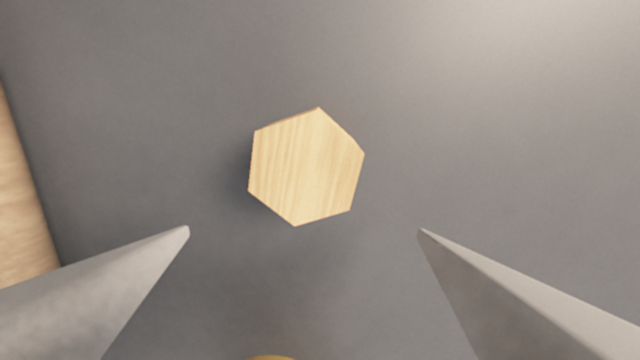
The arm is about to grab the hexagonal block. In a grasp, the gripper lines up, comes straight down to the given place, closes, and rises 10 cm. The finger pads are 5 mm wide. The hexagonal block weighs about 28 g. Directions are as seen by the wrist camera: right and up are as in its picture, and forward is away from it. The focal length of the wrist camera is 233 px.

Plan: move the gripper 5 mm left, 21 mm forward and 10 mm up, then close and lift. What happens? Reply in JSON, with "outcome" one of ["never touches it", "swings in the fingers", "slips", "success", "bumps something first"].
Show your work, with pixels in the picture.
Open fingertips: (201, 202) and (389, 205)
Their height above the table: 10 mm
Way in: clear.
The fingers overlap it by 24 mm from their tips.
They meet a corner or a slope.
That's too steep for friction to hold.
Answer: {"outcome": "slips"}

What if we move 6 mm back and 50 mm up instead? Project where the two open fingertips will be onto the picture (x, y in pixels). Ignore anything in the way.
(180, 107) and (423, 109)

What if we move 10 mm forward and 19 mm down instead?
(200, 266) and (408, 269)

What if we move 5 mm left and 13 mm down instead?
(176, 260) and (404, 263)
